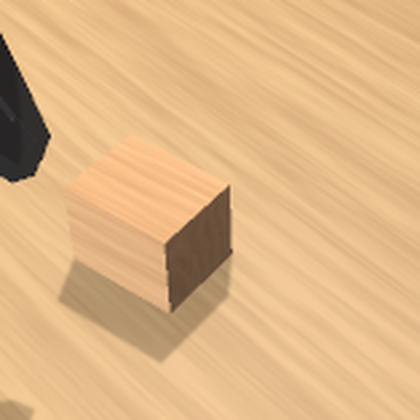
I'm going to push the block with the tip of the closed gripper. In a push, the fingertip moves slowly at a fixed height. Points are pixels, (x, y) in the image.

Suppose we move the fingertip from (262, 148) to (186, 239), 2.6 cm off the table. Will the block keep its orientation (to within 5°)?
No
